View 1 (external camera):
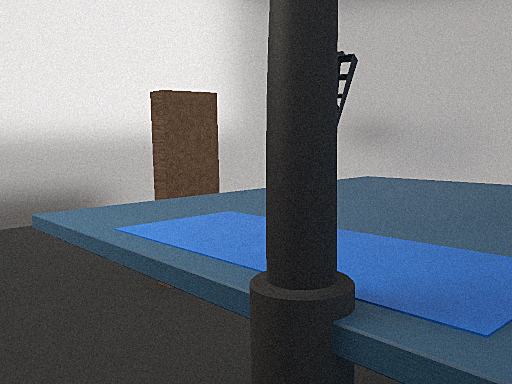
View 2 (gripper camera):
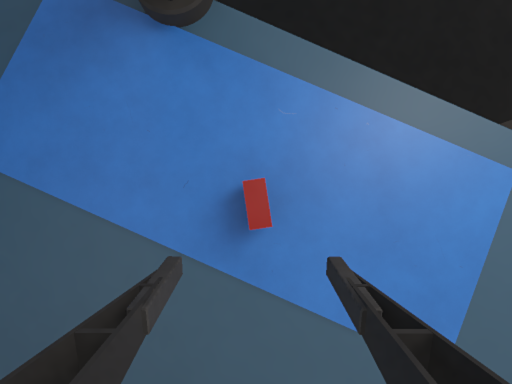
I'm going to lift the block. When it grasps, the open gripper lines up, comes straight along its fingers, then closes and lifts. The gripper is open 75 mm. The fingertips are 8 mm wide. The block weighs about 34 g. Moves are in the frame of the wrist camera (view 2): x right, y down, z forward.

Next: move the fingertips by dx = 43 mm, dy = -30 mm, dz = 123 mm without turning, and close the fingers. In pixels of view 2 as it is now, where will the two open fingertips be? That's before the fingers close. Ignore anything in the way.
(260, 200) and (333, 200)

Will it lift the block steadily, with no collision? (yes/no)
no
